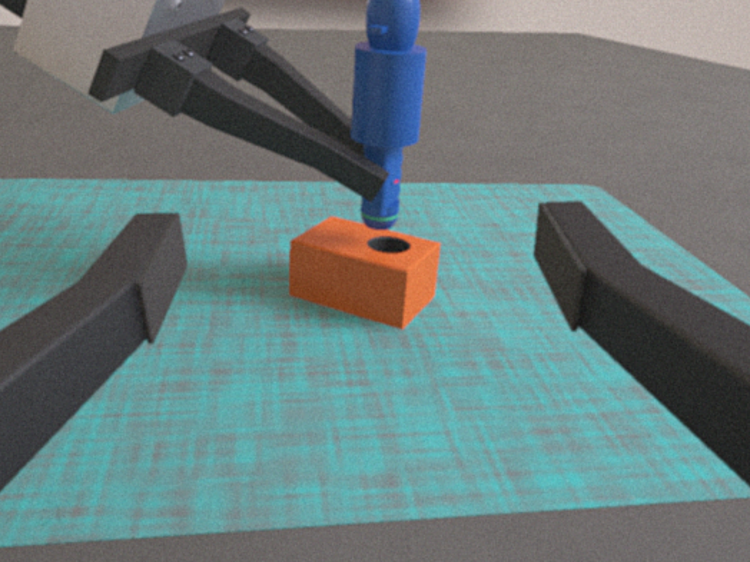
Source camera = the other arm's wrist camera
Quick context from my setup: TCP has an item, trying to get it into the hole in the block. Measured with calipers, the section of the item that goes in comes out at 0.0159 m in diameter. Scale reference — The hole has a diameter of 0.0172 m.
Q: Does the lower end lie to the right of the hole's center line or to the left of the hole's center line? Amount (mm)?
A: Left, 4.9 mm
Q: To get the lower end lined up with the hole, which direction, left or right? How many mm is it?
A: Right, 4.9 mm
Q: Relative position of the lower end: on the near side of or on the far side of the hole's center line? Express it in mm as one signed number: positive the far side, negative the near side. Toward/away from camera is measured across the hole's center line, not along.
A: 0.8
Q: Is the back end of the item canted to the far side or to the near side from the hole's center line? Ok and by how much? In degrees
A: Near side, 2.1 degrees
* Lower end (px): (378, 224)
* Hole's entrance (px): (388, 244)
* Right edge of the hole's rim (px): (409, 246)
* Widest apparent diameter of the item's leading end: 28 px
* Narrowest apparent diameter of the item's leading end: 11 px
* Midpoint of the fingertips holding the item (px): (387, 176)
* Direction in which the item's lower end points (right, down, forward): [-0.05, 0.89, 0.45]
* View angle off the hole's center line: 66.8 degrees
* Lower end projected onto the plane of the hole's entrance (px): (377, 242)
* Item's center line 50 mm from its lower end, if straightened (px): (387, 105)
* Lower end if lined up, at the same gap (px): (390, 226)
